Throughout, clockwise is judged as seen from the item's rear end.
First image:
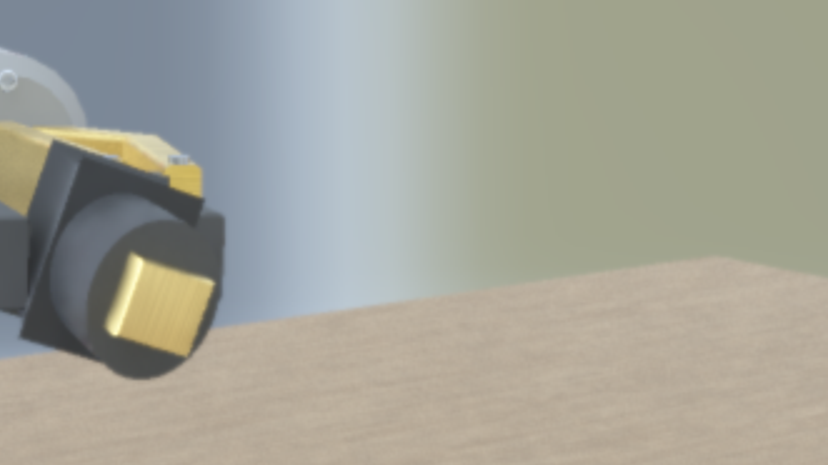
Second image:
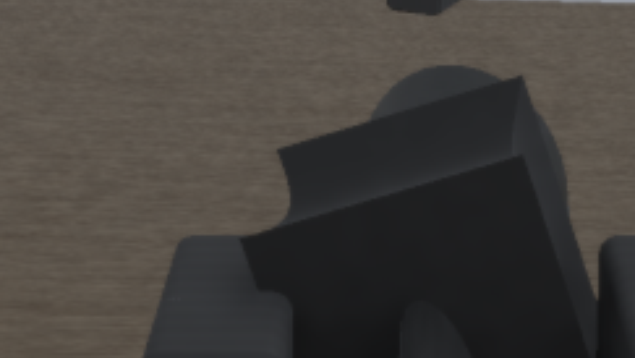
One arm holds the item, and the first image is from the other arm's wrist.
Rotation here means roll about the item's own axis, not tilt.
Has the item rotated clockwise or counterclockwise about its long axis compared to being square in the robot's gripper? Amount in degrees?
Counterclockwise, 18.4°
